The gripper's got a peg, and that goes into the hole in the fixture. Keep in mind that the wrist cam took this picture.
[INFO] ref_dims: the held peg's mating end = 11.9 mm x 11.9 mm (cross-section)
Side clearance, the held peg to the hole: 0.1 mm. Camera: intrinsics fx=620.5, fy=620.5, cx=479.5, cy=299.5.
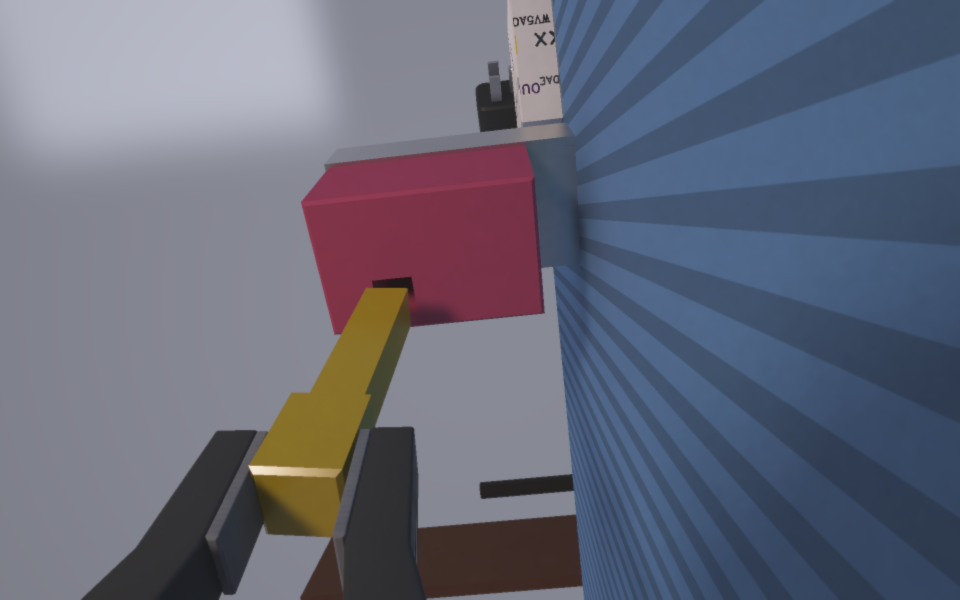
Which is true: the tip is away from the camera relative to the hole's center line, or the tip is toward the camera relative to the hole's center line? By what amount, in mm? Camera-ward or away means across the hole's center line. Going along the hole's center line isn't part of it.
2.8 mm toward
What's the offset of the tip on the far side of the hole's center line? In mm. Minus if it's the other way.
-2.8
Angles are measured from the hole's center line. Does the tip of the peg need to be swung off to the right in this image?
No.
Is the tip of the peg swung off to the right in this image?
Yes.
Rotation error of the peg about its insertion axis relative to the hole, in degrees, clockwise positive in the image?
+5
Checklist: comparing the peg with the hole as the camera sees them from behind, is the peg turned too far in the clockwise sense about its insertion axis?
Yes
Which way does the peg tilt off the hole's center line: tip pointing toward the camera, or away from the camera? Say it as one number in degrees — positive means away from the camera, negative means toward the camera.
-2
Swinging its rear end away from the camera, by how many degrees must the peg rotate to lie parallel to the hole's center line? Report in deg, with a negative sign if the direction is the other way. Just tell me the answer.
-2
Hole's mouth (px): (395, 296)
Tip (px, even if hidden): (389, 305)
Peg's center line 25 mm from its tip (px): (368, 352)
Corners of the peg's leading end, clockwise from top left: (368, 288), (406, 288), (409, 322), (372, 322)
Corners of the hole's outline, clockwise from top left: (371, 280), (411, 276), (417, 311), (379, 315)
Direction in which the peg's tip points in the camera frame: [0.08, -0.46, 0.88]
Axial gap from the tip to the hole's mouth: 11.8 mm
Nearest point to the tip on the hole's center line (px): (390, 314)
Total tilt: 5°
